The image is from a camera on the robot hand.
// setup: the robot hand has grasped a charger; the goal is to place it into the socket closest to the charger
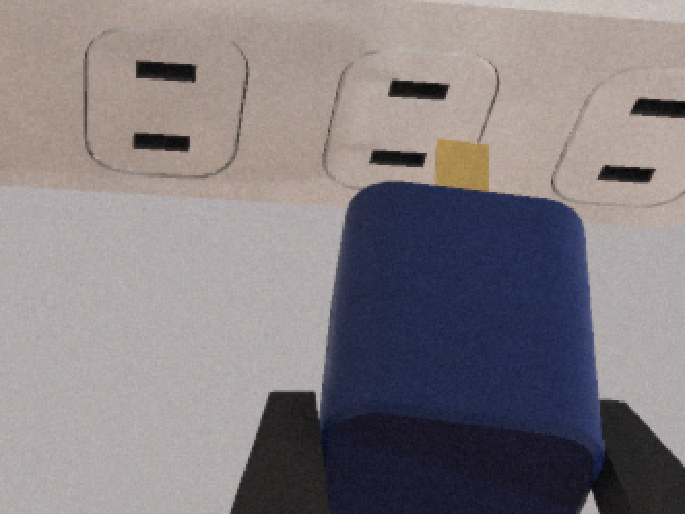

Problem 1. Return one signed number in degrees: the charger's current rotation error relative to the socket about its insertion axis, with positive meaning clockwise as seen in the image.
-3
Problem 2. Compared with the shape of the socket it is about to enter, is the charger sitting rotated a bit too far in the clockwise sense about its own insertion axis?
No
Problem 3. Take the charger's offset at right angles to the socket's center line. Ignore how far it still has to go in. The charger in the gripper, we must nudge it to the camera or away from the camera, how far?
Away from the camera, 1.6 mm.
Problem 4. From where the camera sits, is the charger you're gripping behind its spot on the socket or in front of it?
In front
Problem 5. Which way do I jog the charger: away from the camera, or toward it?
away
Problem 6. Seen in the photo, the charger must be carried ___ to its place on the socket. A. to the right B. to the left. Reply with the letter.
B
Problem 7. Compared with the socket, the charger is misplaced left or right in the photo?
Right
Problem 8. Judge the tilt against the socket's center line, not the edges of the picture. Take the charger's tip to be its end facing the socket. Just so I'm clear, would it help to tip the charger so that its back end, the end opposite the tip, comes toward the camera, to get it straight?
No
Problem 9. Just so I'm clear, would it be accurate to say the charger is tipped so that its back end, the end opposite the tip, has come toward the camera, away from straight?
Yes
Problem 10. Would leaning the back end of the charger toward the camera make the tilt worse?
Yes
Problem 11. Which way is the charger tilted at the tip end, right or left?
Right
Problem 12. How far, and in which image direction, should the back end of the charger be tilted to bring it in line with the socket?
6° to the right
